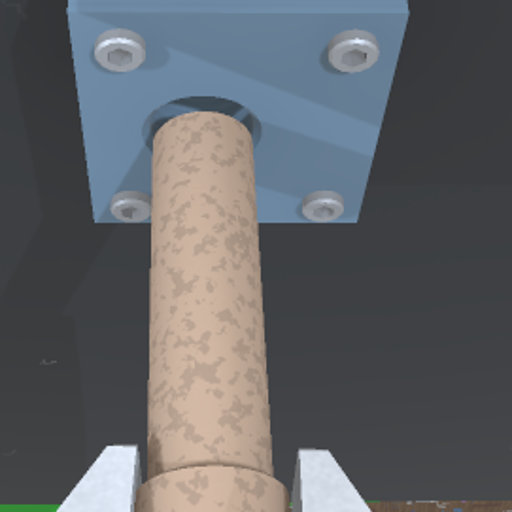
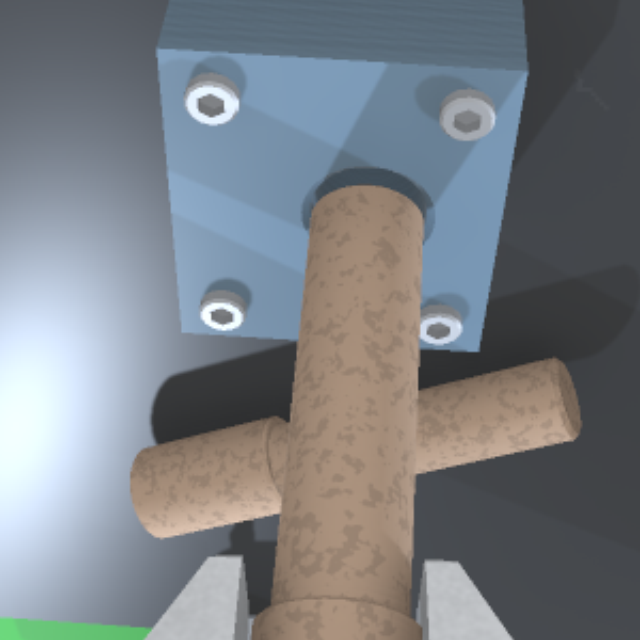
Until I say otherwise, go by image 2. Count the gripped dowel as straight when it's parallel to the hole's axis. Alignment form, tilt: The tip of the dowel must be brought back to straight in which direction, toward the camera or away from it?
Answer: The tip must be brought back 7° away from the camera.
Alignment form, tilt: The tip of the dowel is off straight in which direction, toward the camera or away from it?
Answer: The tip is off straight by 7° toward the camera.
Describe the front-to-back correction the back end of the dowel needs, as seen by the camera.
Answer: Leaning toward the camera
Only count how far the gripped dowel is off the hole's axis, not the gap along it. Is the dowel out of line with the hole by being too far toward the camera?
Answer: Yes
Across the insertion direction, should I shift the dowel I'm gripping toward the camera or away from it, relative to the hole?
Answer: I should shift it away from the camera.
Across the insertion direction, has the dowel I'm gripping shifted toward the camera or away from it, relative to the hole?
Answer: It has shifted toward the camera.
